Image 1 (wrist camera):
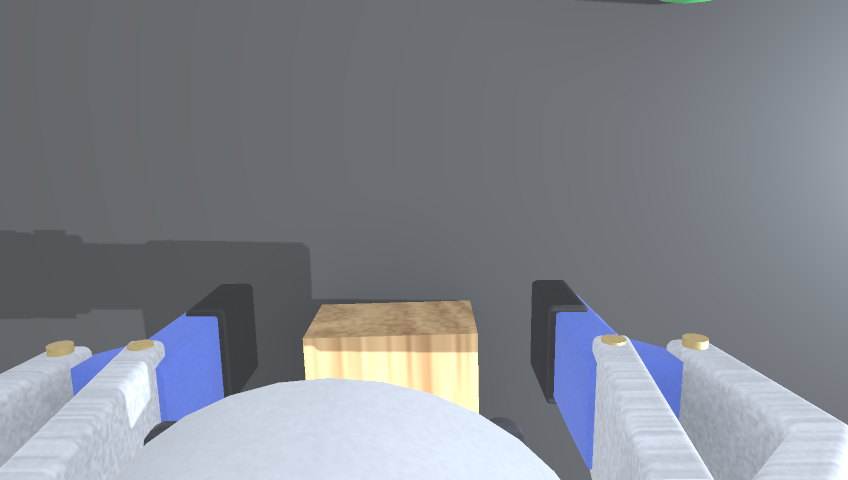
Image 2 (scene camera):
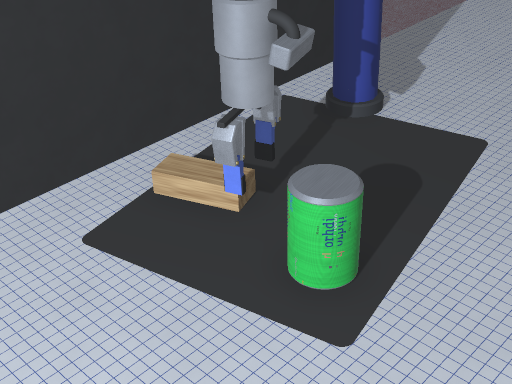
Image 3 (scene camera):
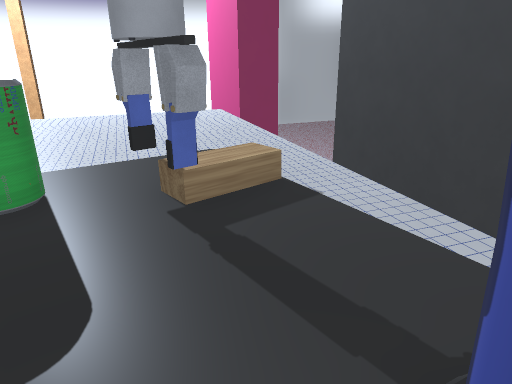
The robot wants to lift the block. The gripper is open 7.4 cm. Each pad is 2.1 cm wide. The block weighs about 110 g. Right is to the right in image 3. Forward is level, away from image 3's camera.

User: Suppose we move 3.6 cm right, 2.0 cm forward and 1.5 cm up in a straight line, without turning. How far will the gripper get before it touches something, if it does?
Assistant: All the way
